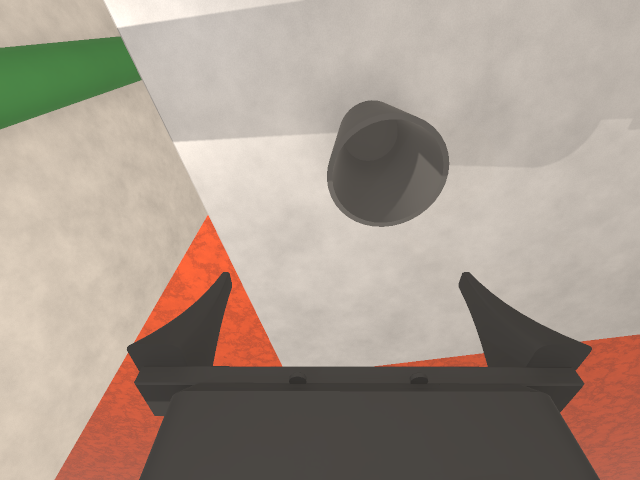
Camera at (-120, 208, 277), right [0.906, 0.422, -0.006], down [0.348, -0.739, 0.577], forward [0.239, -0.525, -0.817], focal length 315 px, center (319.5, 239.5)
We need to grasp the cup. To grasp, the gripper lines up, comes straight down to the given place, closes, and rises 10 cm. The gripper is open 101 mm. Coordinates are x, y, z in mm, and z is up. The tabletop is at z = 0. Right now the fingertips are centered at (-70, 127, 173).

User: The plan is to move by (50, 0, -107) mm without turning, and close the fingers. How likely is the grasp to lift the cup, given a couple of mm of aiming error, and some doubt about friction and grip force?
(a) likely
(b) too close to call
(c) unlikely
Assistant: c
